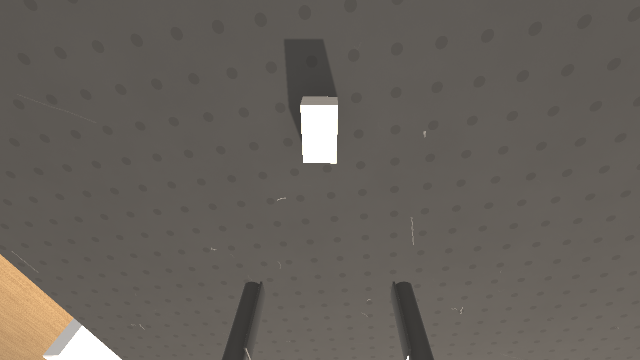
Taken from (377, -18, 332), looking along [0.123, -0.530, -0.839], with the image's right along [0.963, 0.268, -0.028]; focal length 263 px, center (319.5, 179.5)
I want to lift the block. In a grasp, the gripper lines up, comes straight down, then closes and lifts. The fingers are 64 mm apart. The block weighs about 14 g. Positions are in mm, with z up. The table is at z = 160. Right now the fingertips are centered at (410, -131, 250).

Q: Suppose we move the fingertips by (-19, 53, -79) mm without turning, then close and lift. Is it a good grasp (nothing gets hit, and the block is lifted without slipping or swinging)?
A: Yes.

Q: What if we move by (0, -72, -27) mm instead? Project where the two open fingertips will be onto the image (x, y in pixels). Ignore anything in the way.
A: (256, 313) and (343, 313)

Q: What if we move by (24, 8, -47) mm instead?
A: (316, 224) and (416, 223)

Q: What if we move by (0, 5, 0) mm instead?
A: (265, 282) and (395, 282)

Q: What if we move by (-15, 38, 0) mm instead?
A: (243, 228) and (395, 227)
